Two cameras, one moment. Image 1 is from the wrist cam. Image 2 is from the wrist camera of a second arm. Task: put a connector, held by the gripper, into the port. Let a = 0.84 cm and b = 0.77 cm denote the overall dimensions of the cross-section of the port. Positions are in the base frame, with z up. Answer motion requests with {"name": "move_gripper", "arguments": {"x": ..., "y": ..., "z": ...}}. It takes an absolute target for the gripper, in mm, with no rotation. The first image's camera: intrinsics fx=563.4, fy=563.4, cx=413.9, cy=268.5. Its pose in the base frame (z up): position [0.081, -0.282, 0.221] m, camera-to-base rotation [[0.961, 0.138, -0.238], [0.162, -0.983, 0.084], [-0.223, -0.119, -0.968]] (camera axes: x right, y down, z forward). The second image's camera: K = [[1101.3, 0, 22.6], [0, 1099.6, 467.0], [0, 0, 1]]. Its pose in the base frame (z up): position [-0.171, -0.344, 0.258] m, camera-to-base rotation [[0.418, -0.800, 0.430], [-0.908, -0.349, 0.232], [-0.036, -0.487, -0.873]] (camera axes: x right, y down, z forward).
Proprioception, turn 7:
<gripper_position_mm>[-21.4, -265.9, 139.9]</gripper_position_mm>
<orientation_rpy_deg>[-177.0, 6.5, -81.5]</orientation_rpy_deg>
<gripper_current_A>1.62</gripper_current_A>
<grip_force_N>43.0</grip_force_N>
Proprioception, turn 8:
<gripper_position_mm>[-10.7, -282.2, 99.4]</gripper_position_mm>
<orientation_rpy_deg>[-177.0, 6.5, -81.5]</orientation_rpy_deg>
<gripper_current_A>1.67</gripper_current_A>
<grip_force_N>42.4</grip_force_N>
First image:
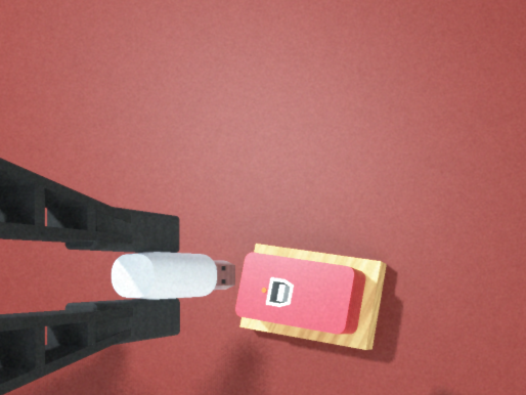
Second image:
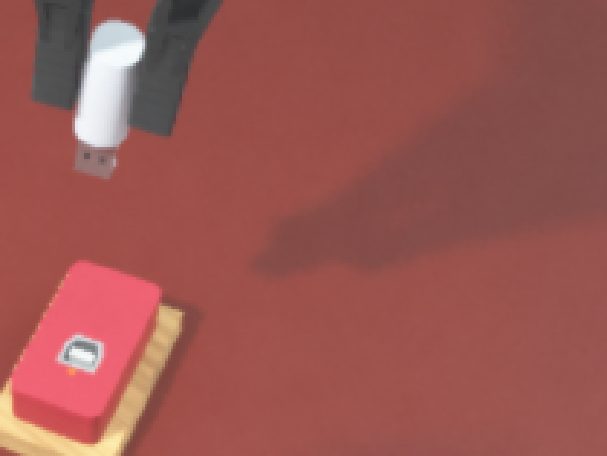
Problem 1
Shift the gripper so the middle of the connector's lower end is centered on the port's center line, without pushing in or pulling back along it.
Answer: {"name": "move_gripper", "arguments": {"x": -21.5, "y": -284.3, "z": 99.4}}

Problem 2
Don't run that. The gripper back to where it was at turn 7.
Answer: {"name": "move_gripper", "arguments": {"x": -21.4, "y": -265.9, "z": 139.9}}
